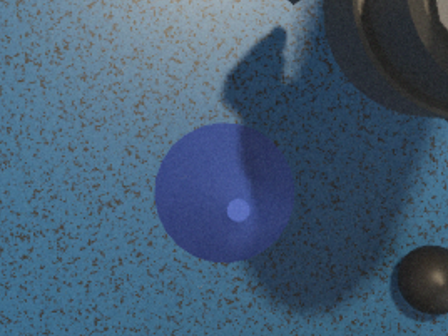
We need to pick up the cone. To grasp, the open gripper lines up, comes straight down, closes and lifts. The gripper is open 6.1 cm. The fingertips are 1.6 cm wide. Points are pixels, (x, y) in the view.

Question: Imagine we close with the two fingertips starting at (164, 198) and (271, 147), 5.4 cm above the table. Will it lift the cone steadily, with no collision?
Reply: No.
